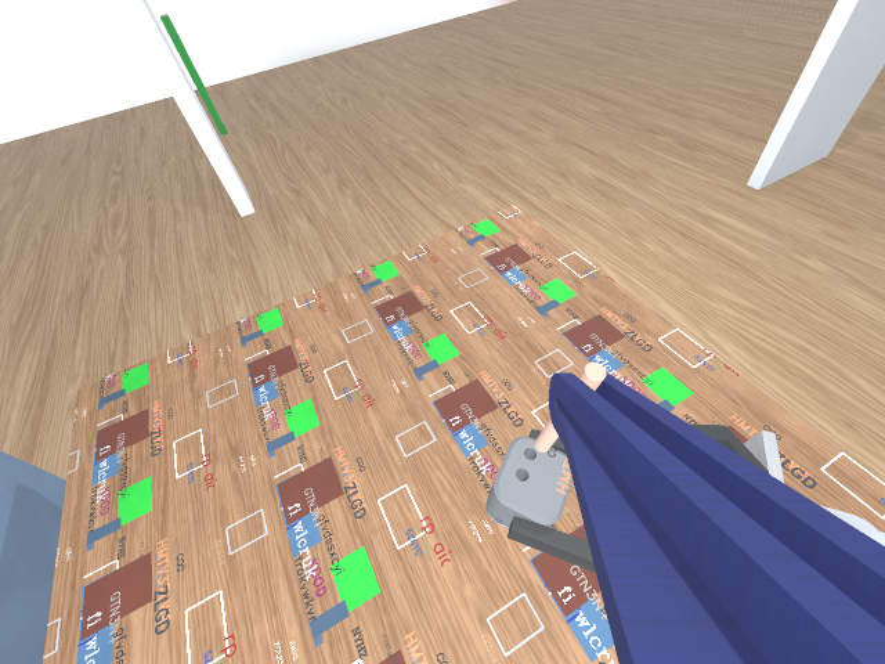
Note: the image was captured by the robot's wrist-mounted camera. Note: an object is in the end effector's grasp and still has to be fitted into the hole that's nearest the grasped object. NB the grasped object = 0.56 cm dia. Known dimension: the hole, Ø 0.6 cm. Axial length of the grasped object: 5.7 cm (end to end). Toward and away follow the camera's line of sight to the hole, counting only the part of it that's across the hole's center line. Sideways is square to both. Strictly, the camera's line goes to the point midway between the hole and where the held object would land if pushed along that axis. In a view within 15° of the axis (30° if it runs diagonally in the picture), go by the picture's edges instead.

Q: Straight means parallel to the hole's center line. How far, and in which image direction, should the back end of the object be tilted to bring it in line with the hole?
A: 2° to the left
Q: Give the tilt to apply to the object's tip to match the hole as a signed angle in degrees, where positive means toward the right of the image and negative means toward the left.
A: +2°
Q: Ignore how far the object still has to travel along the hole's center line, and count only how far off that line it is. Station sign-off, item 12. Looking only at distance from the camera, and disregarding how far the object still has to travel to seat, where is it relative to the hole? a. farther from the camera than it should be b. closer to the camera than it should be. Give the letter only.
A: b
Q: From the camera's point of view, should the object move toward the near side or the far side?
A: Toward the far side.
